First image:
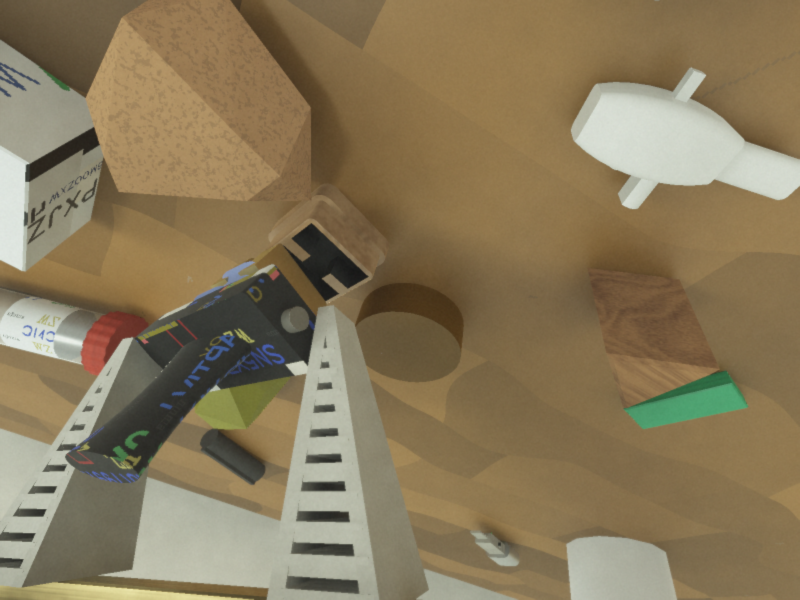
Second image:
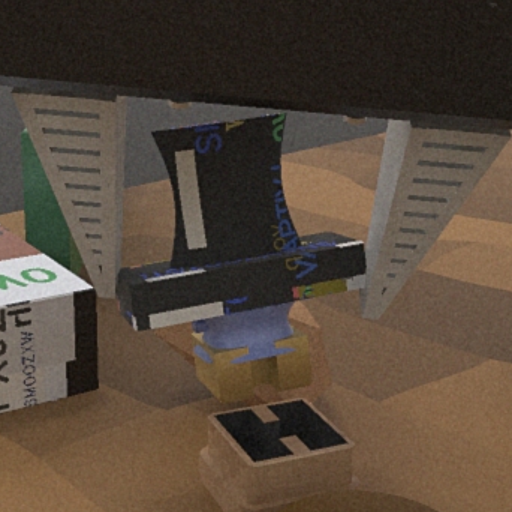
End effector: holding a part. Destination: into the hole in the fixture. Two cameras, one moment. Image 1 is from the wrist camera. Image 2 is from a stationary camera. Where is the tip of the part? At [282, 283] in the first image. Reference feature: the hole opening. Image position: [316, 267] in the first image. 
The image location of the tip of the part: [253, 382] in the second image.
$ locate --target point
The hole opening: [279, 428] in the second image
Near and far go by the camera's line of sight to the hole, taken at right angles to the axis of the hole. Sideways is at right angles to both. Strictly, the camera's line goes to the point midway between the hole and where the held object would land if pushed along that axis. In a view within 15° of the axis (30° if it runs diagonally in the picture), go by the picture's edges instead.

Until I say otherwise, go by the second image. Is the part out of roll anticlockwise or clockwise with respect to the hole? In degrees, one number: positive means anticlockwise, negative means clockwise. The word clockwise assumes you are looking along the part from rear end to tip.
-7
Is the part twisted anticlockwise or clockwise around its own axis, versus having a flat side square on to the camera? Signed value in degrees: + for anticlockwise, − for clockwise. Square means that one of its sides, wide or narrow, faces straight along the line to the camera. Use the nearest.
15
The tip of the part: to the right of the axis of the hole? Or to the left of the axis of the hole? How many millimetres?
Left, 6.9 mm
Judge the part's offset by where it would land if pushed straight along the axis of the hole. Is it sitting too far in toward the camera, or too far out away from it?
Too far out away from it
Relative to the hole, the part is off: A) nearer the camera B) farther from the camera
B
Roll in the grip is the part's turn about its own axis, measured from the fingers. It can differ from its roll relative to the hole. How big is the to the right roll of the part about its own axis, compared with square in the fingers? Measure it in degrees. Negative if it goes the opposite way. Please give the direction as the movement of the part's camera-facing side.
15
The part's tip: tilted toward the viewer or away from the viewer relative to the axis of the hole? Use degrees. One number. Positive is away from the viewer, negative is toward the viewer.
-8
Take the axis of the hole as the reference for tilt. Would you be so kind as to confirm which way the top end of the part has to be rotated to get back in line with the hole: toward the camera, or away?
Toward
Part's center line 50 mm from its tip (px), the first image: [158, 407]
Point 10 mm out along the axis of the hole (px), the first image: [306, 287]
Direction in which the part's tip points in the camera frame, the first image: [0.35, -0.61, 0.71]
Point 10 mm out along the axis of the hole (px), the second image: [281, 392]
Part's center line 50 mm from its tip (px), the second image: [227, 184]
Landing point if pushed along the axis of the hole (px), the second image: [252, 421]
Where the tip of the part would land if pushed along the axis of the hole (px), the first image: [294, 261]
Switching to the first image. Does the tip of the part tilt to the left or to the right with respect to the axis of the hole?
Right
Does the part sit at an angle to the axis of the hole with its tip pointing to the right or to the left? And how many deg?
Right, 12 deg
